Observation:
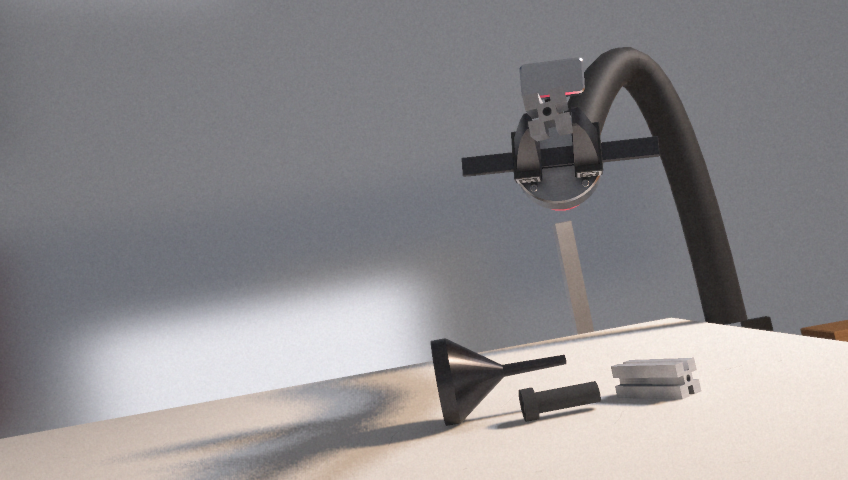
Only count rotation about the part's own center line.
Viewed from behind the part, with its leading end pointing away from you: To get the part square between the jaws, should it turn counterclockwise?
Yes
